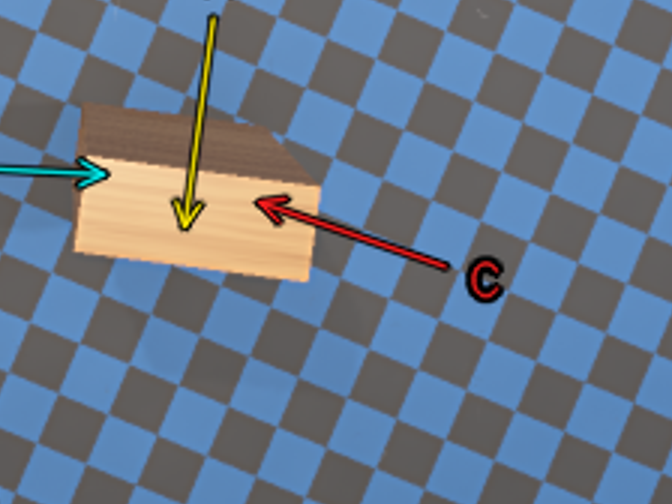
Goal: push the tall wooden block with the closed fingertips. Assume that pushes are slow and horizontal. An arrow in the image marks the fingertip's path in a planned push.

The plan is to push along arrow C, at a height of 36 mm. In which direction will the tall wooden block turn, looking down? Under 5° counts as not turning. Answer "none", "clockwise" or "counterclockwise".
none
